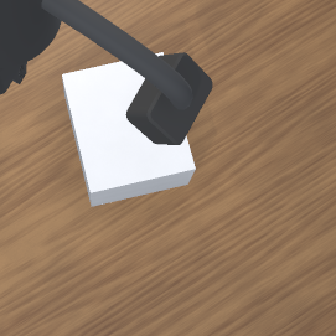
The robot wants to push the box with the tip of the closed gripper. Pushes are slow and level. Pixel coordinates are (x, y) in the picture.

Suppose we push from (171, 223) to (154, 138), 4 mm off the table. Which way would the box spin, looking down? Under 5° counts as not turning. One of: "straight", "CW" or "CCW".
CCW

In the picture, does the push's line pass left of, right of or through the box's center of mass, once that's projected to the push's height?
Right of it

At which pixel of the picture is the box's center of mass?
(126, 130)

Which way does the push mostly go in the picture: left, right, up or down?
up
